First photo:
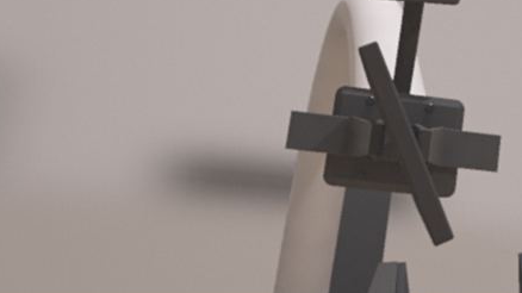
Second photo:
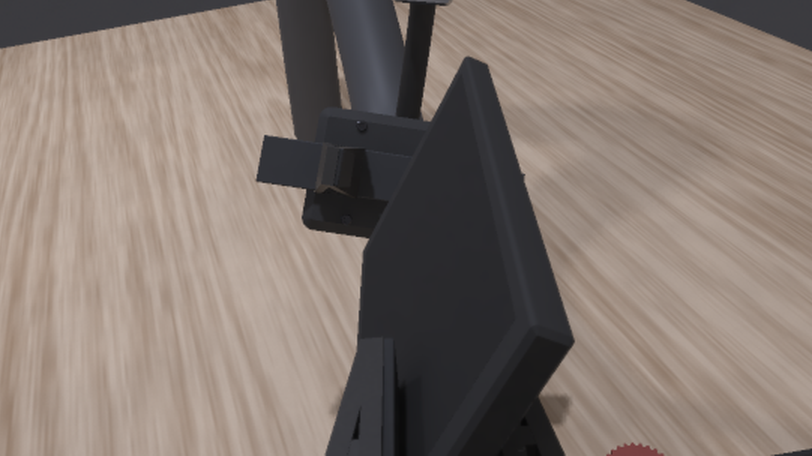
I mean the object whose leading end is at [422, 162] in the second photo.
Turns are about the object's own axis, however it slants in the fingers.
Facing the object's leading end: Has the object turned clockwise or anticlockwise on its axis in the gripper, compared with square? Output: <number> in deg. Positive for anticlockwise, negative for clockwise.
29
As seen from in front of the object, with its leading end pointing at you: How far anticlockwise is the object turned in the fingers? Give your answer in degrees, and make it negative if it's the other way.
29
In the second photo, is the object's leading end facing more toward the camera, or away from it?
away
